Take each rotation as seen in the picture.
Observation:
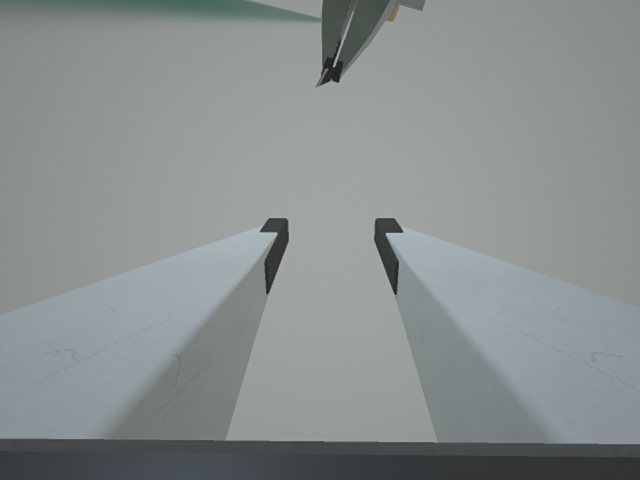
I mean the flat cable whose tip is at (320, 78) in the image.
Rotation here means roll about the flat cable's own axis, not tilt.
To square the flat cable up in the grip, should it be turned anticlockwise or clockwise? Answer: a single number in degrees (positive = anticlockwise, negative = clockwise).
16
